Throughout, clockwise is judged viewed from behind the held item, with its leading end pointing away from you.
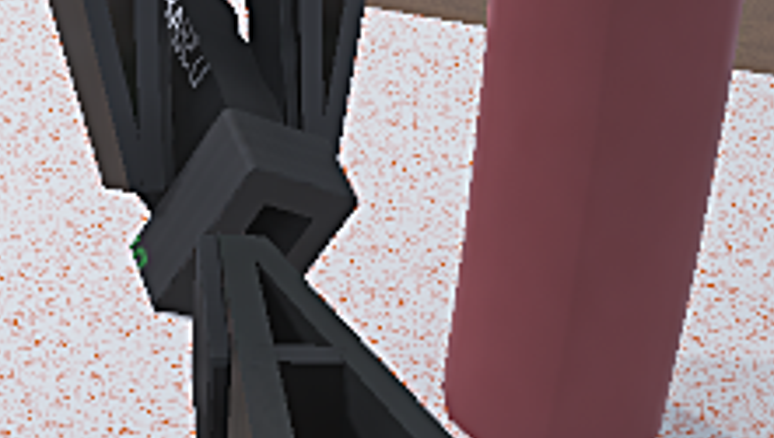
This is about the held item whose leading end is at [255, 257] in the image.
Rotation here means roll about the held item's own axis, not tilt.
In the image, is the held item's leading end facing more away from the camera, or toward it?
Toward

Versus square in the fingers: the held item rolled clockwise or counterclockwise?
Counterclockwise
